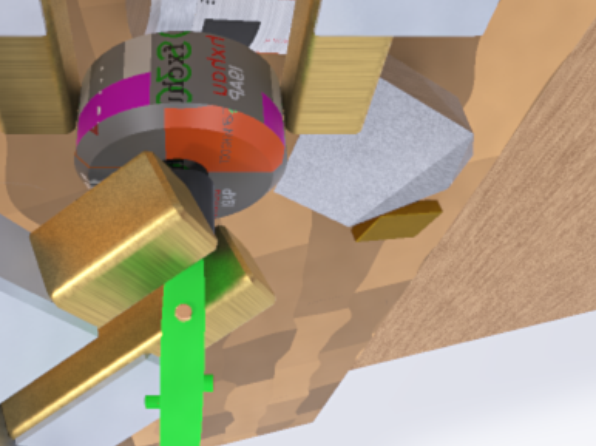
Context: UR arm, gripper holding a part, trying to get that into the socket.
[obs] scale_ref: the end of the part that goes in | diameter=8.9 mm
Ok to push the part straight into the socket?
No. Swing the part's back end 6.1° to the far side, pivoting on its tip. Move the part 1.6 mm left and 1.0 mm to the near side. Then guide it straight in.
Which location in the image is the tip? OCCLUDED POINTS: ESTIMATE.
(187, 185)
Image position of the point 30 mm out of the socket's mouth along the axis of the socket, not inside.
(176, 359)
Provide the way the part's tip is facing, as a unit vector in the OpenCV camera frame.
[0.03, -0.83, 0.55]
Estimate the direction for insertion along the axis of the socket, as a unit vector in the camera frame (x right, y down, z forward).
[0.00, -0.89, 0.46]
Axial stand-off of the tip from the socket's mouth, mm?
1.3 mm
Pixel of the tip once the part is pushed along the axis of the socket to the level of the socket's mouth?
(187, 178)
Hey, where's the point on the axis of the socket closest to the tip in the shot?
(177, 182)
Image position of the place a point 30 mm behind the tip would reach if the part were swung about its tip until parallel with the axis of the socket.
(188, 370)
